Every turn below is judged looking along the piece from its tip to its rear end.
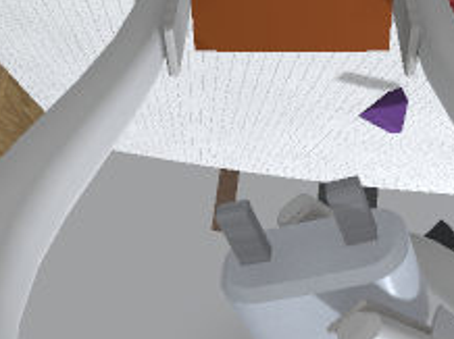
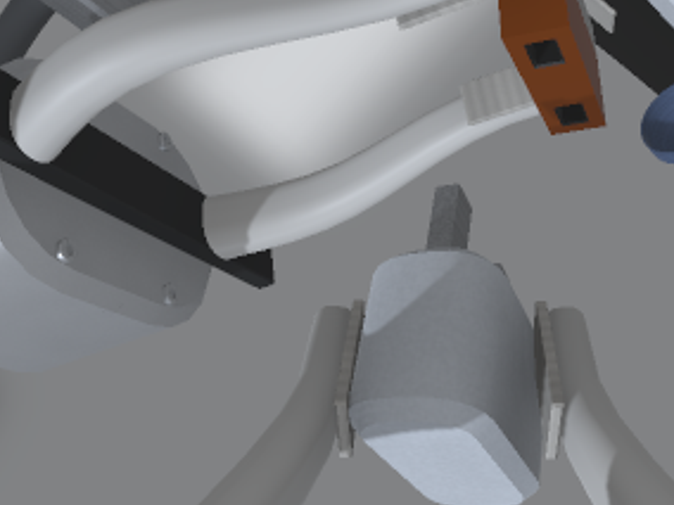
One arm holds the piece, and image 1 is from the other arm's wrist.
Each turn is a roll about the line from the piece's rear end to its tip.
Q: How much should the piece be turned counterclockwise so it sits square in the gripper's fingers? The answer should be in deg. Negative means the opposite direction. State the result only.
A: 20
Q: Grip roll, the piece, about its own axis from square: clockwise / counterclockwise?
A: clockwise
